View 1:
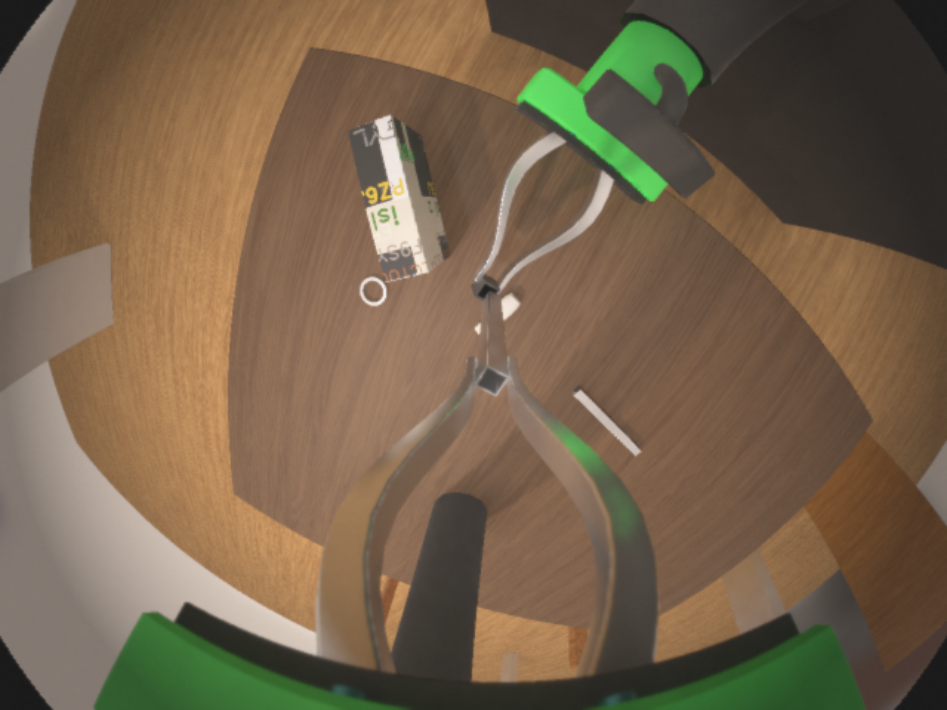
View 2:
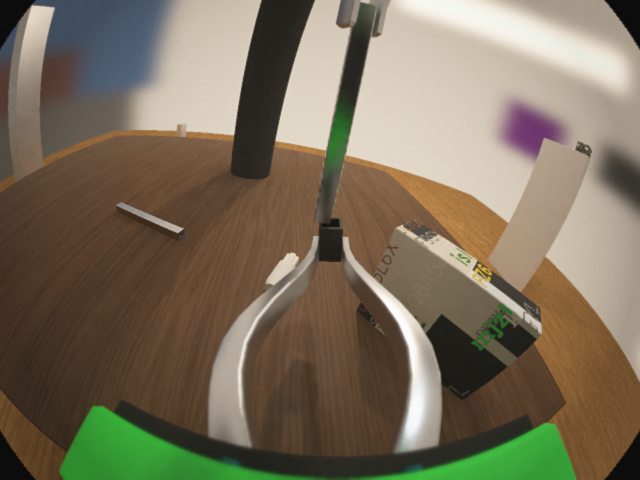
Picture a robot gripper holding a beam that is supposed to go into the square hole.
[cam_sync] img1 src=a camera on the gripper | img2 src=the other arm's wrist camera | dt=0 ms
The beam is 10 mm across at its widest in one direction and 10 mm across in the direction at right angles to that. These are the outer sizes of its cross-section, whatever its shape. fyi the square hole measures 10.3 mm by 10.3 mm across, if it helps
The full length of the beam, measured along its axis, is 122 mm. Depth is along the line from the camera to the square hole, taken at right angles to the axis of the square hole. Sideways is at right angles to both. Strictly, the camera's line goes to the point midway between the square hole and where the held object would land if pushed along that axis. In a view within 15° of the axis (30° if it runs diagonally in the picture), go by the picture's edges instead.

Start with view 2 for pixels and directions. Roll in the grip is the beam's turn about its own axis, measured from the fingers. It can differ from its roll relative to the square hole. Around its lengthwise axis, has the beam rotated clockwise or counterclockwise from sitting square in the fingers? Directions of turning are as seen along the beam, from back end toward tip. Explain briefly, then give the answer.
Across its tip, its midline runs from (313, 217) to (330, 220)
Square in the fingers, that would run from (314, 220) to (329, 218)
So it's rolled about 30° clockwise
Answer: clockwise

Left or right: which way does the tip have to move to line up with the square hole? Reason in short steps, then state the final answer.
Tip at (322, 219), square hole at (331, 222)
Gap along the axis ≈ 1.1 mm
Pushed straight in, it lands at (322, 220)
Its miss has a component of 8.9 px left
Scale that way ≈ 1.69 px/mm
Offset = 8.9 / 1.69 = 5.3 mm
Answer: right

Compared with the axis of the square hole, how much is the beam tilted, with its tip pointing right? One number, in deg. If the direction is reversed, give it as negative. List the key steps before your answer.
Tip at (322, 219)
50 mm back along its center line: (339, 135)
If it were straight, that would be at (322, 134)
The difference has a component of 17.0 px right
At about 1.96 px/mm, that's 17.0 / 1.96 = 8.7 mm
Its back end leans asin(8.7 / 50) = 10° that way, so its tip points left
Answer: -10

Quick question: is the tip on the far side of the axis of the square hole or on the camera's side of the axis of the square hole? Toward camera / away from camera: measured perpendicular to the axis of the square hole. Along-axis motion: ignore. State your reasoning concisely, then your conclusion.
View 2: tip at (322, 219), square hole at (331, 222)
View 1: tip at (491, 299), square hole at (487, 292)
Let g be the gap along the axis, d the offset away from view 2's camera, and s the offset to the right in view 2
s ≈ -5.3 mm
In view 2 it looks 2.1 mm out along the axis: 0.87 g + 0.49 d + 0.01 s = 2.1
In view 1 it looks 1.2 mm across the axis (right is positive): -0.79 d - 0.61 s = 1.2
Solving: g = 1.0 mm, d = 2.6 mm
Answer: far side

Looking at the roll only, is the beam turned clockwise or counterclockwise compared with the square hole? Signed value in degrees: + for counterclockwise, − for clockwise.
+3

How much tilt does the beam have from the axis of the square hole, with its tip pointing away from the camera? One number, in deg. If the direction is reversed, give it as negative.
+1
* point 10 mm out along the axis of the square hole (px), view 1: (489, 297)
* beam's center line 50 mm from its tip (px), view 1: (491, 321)
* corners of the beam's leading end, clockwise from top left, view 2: (314, 213), (330, 216), (330, 224), (313, 221)
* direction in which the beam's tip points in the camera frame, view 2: [-0.17, 0.81, 0.56]
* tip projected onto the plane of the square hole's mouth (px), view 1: (491, 299)

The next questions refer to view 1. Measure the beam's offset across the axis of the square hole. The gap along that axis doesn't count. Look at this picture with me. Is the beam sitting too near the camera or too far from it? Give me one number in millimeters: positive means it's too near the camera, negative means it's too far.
-5.7 mm

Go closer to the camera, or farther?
Closer.
